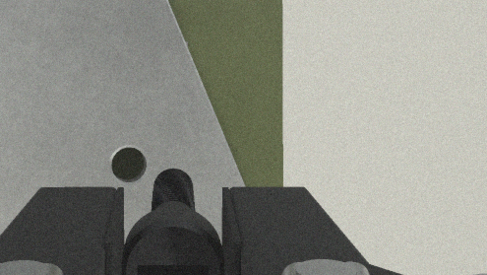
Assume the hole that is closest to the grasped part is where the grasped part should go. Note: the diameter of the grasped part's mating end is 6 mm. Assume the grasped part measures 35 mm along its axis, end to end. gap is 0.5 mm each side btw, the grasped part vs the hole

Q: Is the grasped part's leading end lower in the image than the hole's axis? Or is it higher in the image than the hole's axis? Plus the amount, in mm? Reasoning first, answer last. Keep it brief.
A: Tip at [173, 186], hole at [129, 165]
Gap along the axis ≈ 43.7 mm
Pushed straight in, it lands at [137, 153]
Its miss has a component of 11.8 px up in the image
Scale that way ≈ 5.08 px/mm
Offset = 11.8 / 5.08 = 2.3 mm
So: Higher, 2.3 mm
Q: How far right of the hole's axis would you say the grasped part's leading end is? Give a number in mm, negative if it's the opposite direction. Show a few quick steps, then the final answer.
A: Tip at [173, 186], hole at [129, 165]
Gap along the axis ≈ 43.7 mm
Pushed straight in, it lands at [137, 153]
Its miss has a component of 8.5 px right
Scale that way ≈ 5.07 px/mm
Offset = 8.5 / 5.07 = 1.7 mm
So: 1.7
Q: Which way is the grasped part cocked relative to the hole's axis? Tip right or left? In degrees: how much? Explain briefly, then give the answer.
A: Tip at [173, 186]
30 mm back along its center line: [173, 256]
If it were straight, that would be at [214, 226]
The difference has a component of 40.8 px left
At about 8.59 px/mm, that's 40.8 / 8.59 = 4.7 mm
Its rear end leans asin(4.7 / 30) = 9° that way, so its tip points right
So: Right, 9°
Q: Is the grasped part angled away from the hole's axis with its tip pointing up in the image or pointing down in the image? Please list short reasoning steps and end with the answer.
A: Tip at [173, 186]
30 mm back along its center line: [173, 256]
If it were straight, that would be at [214, 226]
The difference has a component of 29.7 px down in the image
At about 8.68 px/mm, that's 29.7 / 8.68 = 3.4 mm
Its rear end leans asin(3.4 / 30) = 7° that way, so its tip points up in the image
So: Up
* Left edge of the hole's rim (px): [111, 165]
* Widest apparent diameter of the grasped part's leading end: 39 px
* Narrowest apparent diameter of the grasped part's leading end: 38 px
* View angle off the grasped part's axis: 15°
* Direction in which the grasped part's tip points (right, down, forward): [-0.02, -0.15, 0.99]
